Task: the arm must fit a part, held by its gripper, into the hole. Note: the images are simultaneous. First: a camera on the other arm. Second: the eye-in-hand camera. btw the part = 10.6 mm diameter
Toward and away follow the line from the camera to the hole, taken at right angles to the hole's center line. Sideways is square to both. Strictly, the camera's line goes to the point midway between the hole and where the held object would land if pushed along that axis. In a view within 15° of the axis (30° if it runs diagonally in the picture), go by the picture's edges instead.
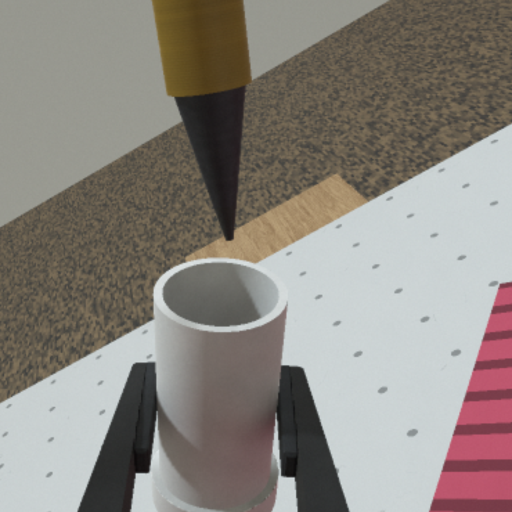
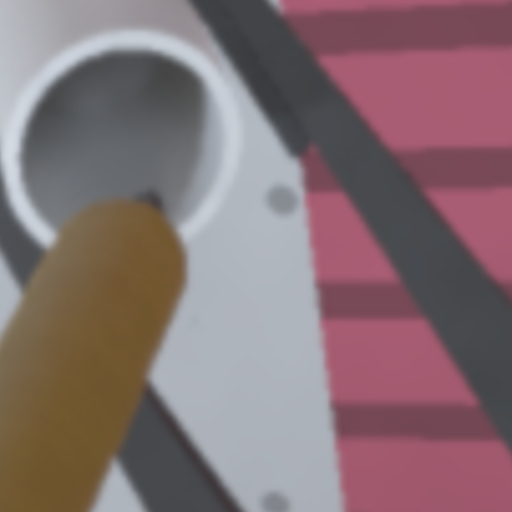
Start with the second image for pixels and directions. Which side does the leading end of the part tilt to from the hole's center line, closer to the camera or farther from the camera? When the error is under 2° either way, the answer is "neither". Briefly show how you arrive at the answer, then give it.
Leading end at (152, 196)
50 mm back along its center line: (49, 409)
If it were straight, that would be at (236, 456)
The difference has a component of 97.3 px closer to the camera
At about 13.72 px/mm, that's 97.3 / 13.72 = 7.1 mm
Its rear end leans asin(7.1 / 50) = 8° that way, so its leading end points farther from the camera
So: farther

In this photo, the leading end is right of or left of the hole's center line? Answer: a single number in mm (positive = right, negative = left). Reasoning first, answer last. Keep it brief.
Leading end at (152, 196), hole at (121, 151)
Gap along the axis ≈ 9.4 mm
Pushed straight in, it lands at (140, 157)
Its miss has a component of 16.4 px right
Scale that way ≈ 12.5 px/mm
Offset = 16.4 / 12.5 = 1.3 mm
So: +1.3

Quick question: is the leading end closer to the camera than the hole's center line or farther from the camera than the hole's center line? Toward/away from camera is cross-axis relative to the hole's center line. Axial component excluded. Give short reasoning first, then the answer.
The second image: leading end at (152, 196), hole at (121, 151)
The first image: leading end at (229, 239), hole at (220, 292)
Let g be the gap along the axis, d the offset away from the second image's camera, and s the offset to the right in the second image
s ≈ 1.3 mm
In the second image it looks 4.2 mm out along the axis: 0.34 g + 0.94 d - 0.01 s = 4.2
In the first image it looks 7.1 mm out along the axis: 0.84 g - 0.52 d - 0.14 s = 7.1
Solving: g = 9.4 mm, d = 1.1 mm
So: farther
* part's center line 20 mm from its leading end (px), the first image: (208, 82)
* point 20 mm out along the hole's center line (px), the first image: (225, 159)
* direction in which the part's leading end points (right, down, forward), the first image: [0.15, 0.85, 0.50]
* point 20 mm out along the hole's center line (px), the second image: (147, 237)
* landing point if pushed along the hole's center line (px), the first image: (227, 298)
